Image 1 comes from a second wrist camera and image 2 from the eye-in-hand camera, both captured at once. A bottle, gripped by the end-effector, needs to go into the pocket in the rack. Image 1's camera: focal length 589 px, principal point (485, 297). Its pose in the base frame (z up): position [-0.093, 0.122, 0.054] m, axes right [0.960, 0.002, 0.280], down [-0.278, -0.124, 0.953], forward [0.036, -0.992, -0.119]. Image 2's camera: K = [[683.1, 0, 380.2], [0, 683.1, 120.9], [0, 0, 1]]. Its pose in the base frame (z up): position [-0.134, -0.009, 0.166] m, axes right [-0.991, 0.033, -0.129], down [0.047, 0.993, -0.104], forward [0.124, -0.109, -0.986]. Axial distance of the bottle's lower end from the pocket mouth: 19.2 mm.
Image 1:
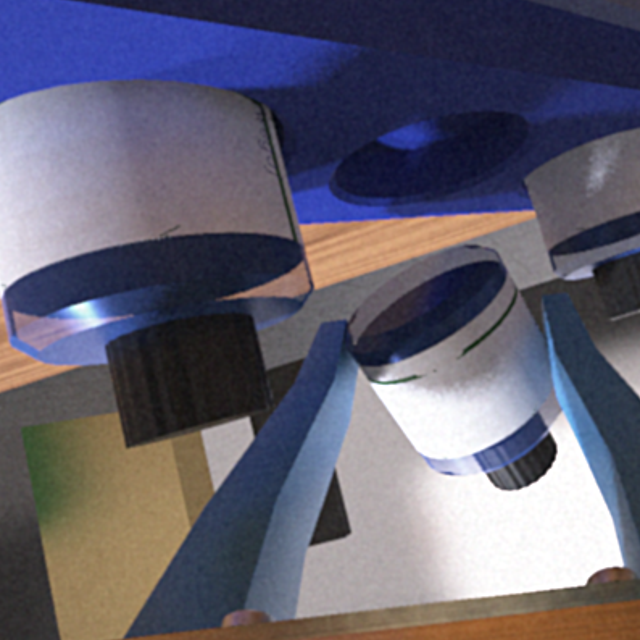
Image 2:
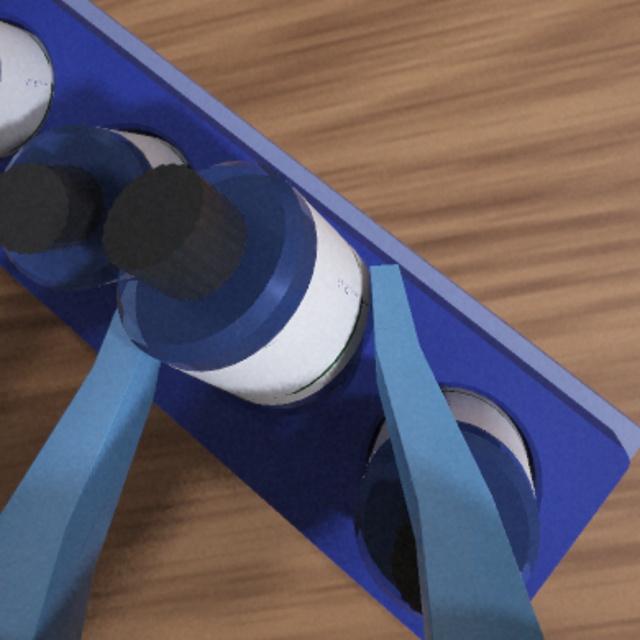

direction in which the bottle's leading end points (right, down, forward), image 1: [-0.46, -0.81, -0.37]
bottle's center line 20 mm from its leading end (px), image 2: (245, 281)
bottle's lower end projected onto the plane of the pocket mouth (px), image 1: (388, 191)
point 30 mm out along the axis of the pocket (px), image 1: (482, 325)
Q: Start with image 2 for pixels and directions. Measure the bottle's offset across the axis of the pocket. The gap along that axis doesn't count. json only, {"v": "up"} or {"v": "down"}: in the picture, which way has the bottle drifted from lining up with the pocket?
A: {"v": "up"}
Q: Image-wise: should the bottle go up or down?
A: Down
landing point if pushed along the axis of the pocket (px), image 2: (320, 302)
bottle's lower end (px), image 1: (415, 287)
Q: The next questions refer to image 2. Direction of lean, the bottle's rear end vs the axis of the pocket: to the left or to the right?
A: left
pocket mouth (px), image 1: (435, 165)
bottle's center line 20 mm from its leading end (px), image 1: (466, 369)
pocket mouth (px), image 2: (277, 334)
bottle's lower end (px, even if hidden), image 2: (298, 318)
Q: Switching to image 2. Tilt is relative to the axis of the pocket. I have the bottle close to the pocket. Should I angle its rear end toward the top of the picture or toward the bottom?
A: Bottom
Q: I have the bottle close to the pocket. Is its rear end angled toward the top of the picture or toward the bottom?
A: Top
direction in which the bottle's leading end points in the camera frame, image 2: [0.36, 0.54, 0.76]
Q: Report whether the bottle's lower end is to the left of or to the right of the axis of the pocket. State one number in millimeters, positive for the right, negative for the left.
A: 9.6
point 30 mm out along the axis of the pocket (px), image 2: (230, 368)
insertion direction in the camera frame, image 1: [-0.28, -0.95, 0.12]
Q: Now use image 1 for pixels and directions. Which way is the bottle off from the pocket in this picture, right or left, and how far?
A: Left, 9.6 mm
